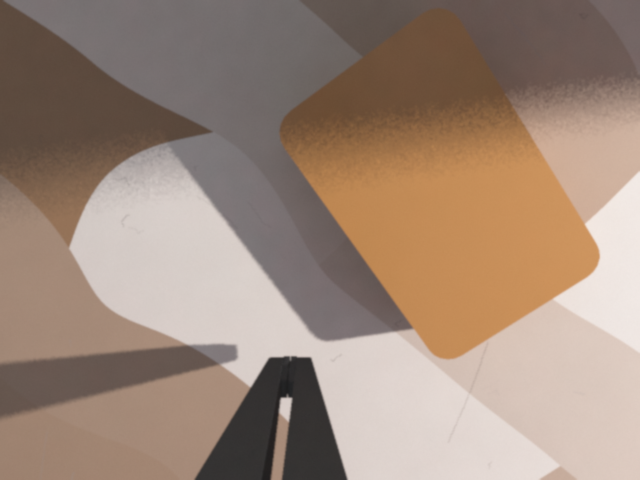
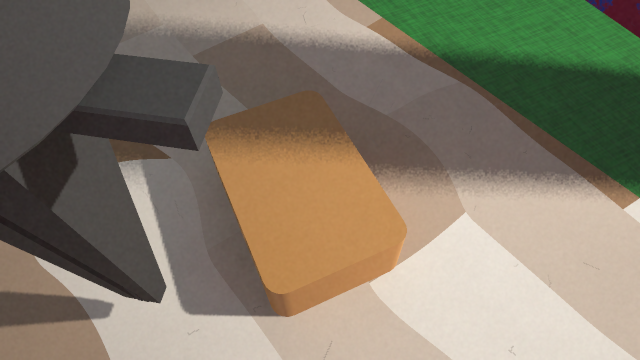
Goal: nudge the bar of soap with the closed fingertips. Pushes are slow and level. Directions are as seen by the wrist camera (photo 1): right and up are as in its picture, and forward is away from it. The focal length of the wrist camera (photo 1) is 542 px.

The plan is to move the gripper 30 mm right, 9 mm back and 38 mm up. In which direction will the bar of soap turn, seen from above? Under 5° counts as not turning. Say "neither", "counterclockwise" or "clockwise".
neither

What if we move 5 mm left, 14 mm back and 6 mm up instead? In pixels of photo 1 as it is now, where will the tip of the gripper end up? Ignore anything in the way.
[268, 353]

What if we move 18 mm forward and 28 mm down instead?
[293, 437]
